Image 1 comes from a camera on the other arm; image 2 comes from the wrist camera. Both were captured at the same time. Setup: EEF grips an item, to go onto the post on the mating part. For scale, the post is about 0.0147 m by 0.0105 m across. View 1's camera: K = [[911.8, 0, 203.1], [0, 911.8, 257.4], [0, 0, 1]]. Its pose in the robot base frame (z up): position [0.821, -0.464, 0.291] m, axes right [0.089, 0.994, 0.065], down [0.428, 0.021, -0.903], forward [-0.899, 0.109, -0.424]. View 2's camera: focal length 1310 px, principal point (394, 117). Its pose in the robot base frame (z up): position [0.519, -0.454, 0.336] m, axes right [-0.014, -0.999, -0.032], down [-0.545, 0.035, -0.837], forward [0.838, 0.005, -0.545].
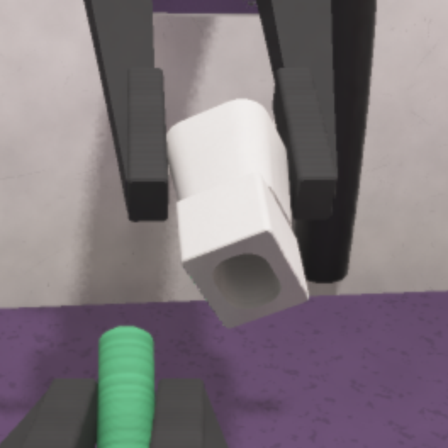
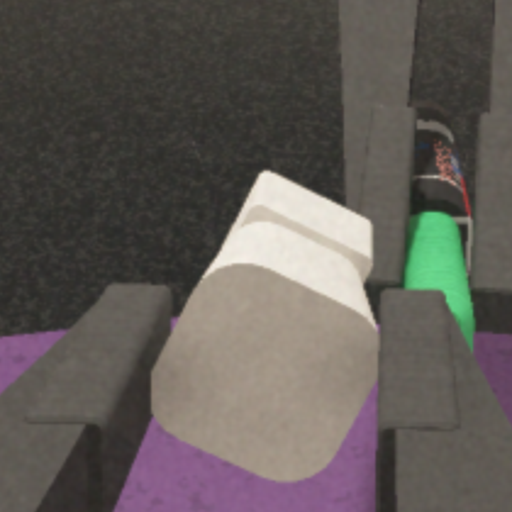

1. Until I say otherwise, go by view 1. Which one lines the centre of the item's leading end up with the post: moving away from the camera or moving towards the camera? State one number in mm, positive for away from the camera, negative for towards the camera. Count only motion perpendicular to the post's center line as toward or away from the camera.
12.2
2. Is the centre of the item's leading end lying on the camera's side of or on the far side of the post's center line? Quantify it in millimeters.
Camera's side, 12.2 mm
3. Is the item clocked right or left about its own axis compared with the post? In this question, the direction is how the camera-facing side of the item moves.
Left
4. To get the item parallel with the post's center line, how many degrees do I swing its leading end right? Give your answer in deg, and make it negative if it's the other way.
-1
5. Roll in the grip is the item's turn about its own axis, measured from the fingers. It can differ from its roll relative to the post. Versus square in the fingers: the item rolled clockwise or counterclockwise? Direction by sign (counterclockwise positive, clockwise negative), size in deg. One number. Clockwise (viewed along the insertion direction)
-27
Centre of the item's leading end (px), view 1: (247, 282)
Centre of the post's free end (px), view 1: (126, 343)
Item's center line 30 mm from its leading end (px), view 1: (230, 179)
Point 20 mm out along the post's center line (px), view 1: (126, 269)
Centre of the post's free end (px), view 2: (439, 342)
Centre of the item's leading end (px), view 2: (285, 260)
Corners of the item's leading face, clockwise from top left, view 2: (263, 167), (375, 222), (306, 349), (196, 297)
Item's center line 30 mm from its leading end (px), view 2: (270, 341)
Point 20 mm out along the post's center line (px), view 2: (444, 398)
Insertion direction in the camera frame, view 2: [0.00, -0.21, 0.98]
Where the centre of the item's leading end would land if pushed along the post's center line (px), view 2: (287, 253)
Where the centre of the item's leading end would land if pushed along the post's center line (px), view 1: (248, 295)
